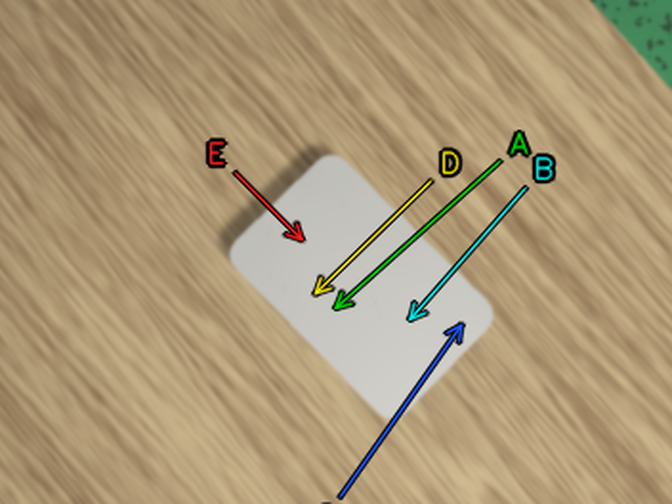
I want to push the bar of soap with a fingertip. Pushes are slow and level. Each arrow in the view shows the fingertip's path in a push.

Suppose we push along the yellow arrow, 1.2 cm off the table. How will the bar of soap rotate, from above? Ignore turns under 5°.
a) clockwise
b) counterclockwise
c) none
b
